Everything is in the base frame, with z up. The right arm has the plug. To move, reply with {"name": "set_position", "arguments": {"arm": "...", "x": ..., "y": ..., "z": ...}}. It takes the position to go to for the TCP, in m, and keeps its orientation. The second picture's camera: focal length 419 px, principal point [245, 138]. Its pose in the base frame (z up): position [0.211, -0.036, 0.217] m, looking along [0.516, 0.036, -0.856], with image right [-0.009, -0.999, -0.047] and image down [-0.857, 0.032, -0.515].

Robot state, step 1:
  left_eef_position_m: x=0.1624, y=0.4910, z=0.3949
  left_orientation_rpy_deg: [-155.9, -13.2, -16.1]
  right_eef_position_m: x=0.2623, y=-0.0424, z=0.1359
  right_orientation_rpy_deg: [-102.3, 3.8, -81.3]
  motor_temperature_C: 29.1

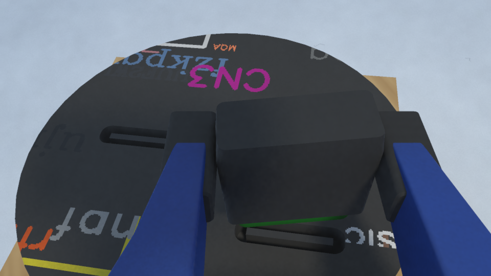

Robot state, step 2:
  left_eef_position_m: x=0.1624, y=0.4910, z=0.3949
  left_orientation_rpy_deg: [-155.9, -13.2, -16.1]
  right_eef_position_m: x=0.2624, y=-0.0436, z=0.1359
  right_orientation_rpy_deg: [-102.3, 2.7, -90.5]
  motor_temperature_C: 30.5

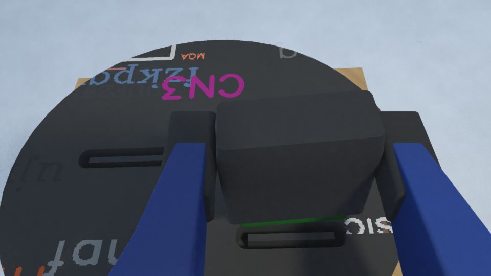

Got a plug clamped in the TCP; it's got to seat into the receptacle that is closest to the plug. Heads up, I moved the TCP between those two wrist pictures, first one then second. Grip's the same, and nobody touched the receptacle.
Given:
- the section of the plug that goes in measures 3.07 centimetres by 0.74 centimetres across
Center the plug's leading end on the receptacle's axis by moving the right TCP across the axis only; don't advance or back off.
{"name": "set_position", "arguments": {"arm": "right", "x": 0.2597, "y": -0.0435, "z": 0.1363}}

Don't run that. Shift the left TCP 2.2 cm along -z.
{"name": "set_position", "arguments": {"arm": "left", "x": 0.1624, "y": 0.4910, "z": 0.3729}}

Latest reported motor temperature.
30.5 C
